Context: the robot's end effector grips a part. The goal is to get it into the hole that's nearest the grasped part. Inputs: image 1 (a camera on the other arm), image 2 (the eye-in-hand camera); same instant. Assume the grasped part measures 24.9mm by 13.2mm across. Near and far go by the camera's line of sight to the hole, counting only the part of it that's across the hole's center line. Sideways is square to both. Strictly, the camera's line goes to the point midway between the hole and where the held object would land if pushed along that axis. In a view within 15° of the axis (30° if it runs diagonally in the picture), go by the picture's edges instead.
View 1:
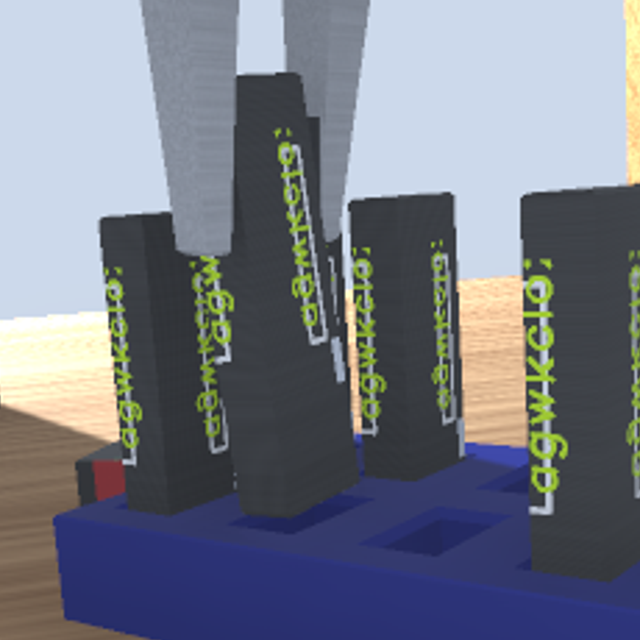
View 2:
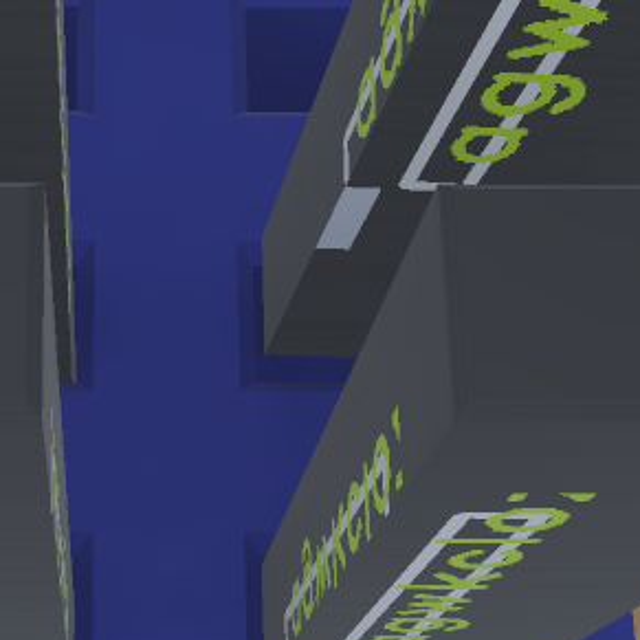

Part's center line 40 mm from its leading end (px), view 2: [534, 57]
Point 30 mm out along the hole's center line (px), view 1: [292, 372]
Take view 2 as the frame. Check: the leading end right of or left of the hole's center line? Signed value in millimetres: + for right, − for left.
-0.3
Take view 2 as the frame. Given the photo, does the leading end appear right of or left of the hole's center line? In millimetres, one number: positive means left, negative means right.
0.3
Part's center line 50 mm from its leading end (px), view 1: [265, 266]
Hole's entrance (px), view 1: [302, 511]
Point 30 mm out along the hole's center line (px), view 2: [455, 138]
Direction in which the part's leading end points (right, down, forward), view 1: [0.15, 0.97, 0.21]
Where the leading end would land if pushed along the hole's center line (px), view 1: [303, 511]
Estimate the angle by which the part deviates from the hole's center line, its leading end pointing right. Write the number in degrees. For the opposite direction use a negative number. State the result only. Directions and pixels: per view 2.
-4
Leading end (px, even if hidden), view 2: [377, 302]
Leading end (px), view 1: [302, 499]
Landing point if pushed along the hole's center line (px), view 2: [372, 314]
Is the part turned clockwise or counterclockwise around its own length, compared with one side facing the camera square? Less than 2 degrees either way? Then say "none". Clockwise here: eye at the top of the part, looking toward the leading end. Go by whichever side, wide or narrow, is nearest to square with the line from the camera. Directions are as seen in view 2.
Counterclockwise
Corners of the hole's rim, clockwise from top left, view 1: [238, 523], [312, 493], [363, 499], [290, 530]
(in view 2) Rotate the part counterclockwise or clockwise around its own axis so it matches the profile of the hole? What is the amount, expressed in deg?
0 degrees
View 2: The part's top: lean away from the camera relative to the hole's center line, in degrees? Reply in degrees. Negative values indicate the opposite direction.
-2
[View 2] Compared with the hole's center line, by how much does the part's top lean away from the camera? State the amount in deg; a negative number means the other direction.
-2
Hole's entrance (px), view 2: [374, 315]
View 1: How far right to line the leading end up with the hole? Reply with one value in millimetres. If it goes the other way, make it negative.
-0.3
